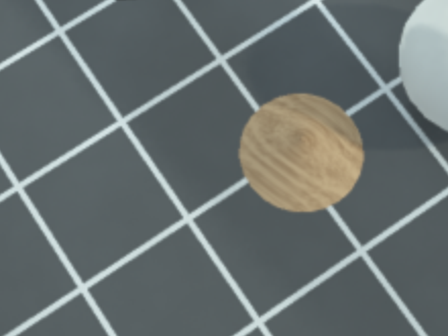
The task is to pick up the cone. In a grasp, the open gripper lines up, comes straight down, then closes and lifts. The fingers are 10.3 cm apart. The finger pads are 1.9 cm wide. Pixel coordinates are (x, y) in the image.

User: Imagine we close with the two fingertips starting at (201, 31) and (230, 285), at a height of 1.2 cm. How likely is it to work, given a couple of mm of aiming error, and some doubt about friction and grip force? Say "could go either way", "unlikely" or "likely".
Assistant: unlikely
